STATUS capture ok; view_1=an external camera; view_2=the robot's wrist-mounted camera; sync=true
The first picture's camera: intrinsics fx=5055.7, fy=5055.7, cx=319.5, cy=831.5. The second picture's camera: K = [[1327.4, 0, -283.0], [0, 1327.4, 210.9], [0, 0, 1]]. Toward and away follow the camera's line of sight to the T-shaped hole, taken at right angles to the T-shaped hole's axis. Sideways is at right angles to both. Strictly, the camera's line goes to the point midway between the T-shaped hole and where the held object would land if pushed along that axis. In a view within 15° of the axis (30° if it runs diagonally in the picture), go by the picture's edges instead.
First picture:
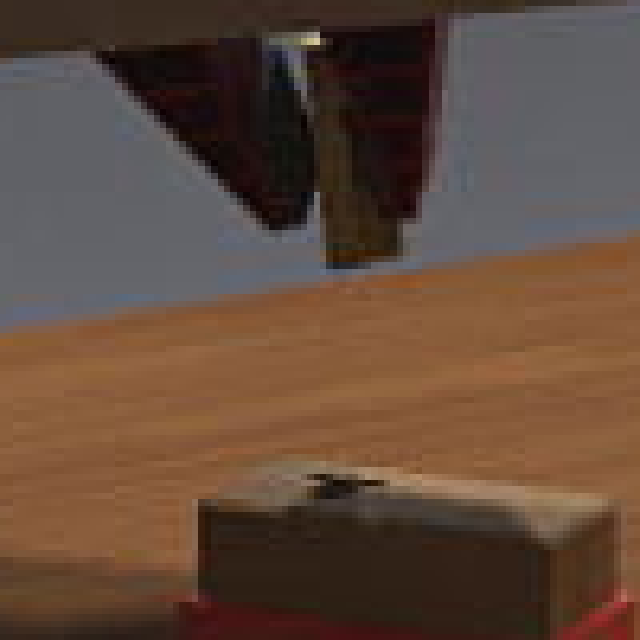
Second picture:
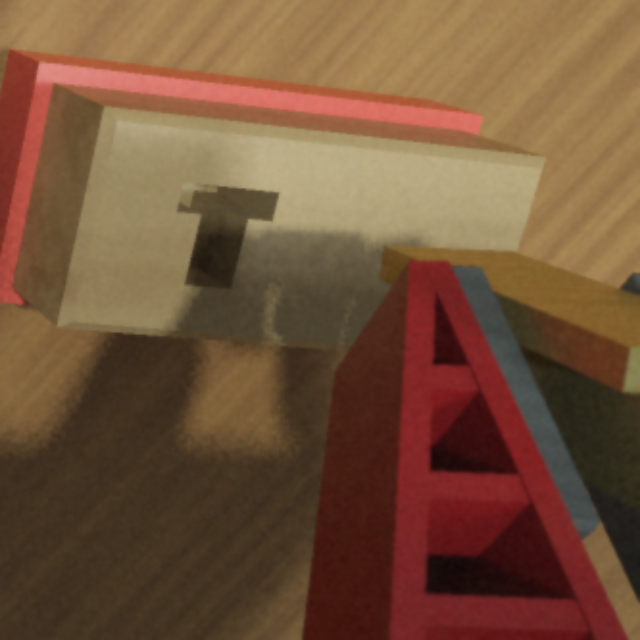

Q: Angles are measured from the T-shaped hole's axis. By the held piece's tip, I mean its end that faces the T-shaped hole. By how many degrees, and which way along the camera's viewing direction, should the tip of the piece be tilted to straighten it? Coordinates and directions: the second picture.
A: 10° toward the camera
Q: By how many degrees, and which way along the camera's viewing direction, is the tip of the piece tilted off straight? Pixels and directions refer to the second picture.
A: 10° away from the camera
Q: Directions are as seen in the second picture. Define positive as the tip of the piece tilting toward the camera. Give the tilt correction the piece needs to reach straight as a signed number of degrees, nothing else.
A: 10
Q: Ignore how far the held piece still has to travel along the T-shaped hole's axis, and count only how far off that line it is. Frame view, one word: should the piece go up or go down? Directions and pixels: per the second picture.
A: down
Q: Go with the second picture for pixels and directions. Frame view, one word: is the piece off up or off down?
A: up
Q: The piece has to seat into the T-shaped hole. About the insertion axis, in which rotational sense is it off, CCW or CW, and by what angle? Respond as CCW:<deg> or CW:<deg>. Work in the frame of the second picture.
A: CCW:5
